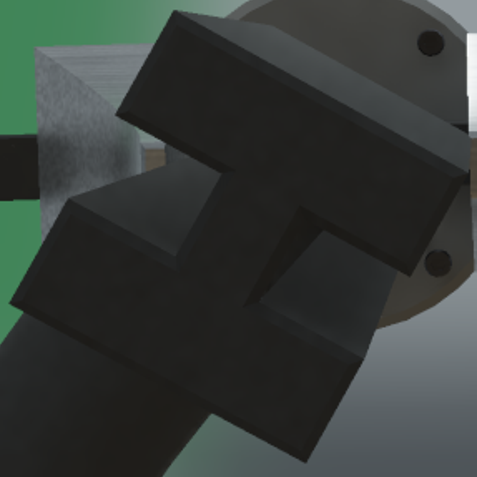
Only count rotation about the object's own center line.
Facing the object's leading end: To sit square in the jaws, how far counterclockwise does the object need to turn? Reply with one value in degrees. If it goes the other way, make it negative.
31
